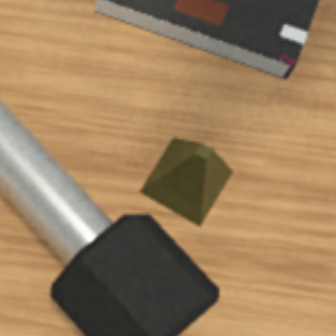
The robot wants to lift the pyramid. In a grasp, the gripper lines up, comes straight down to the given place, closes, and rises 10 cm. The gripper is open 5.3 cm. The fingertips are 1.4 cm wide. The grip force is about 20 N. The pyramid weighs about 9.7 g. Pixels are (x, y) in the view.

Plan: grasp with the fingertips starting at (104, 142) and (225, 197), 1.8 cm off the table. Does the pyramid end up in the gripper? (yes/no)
yes
